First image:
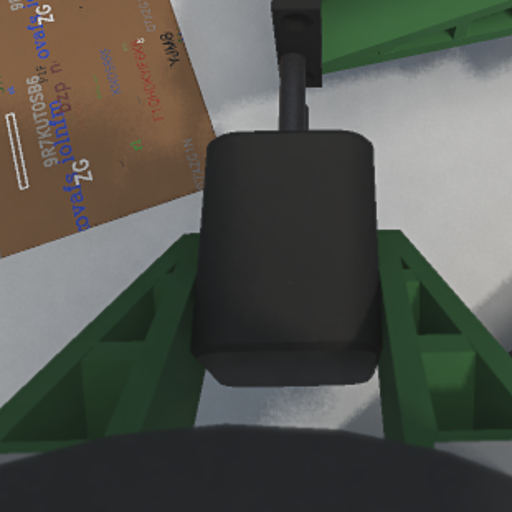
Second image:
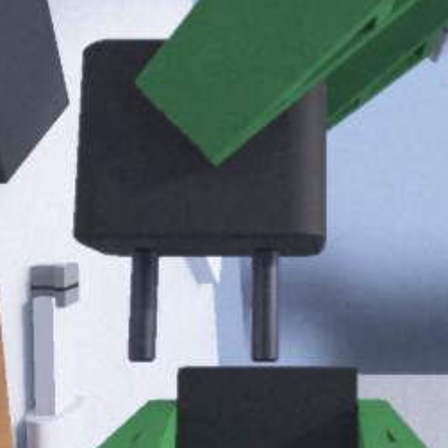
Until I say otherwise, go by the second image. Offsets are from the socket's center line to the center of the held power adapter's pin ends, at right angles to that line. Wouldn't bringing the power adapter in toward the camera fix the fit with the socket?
Yes
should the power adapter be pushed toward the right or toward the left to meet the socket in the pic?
toward the right
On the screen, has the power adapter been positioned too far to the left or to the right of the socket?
It has been positioned too far to the left.
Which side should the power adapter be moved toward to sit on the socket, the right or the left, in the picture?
right
